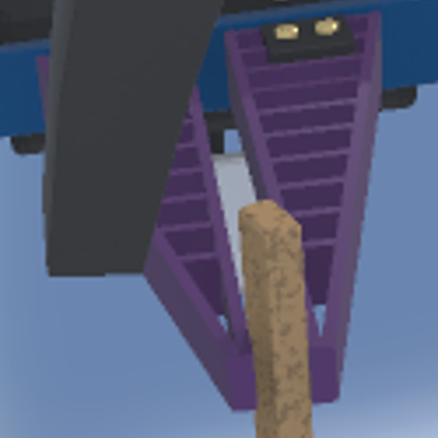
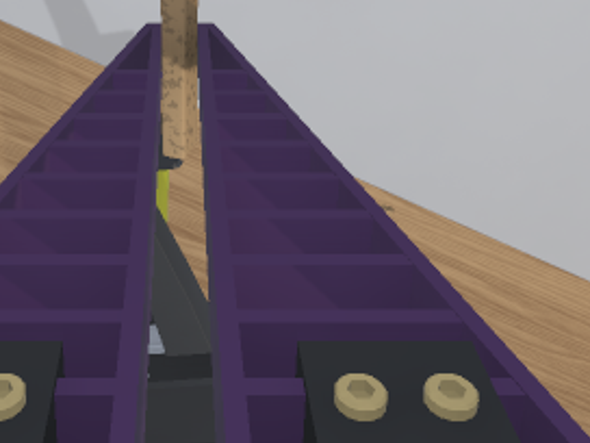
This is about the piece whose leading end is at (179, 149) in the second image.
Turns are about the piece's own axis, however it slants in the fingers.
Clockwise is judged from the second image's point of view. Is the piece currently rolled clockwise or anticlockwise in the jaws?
clockwise
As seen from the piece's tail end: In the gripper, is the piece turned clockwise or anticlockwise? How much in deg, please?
clockwise, 20 degrees
